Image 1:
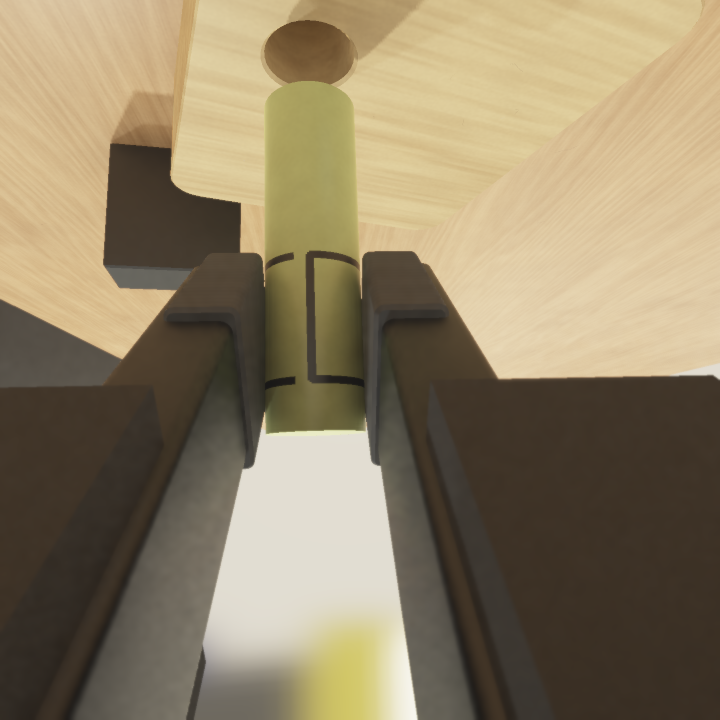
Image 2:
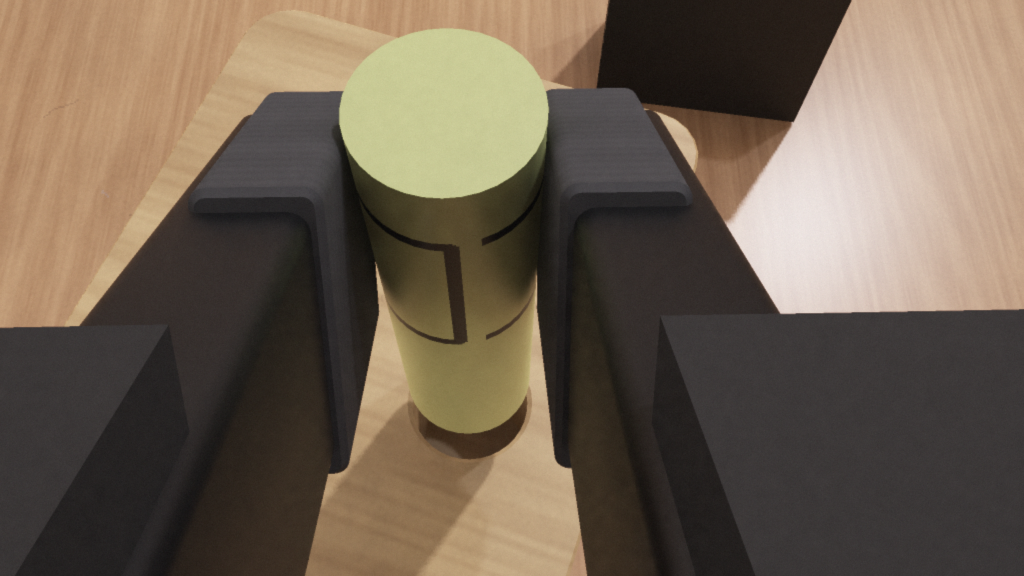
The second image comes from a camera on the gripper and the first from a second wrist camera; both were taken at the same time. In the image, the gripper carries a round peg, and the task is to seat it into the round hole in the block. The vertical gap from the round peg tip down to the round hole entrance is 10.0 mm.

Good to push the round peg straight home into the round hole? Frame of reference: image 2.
Yes. It's lined up and straight, so push it straight in.
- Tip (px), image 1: (309, 112)
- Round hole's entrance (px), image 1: (309, 59)
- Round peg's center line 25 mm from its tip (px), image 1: (312, 253)
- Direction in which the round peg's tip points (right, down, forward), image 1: [-0.03, -0.98, 0.18]
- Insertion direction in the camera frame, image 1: [-0.03, -0.98, 0.18]
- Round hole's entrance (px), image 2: (469, 401)
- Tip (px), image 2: (468, 374)
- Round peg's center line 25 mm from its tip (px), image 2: (460, 284)
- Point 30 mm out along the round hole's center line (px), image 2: (462, 306)
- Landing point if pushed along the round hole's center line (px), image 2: (471, 401)
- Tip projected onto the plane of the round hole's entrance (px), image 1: (308, 59)
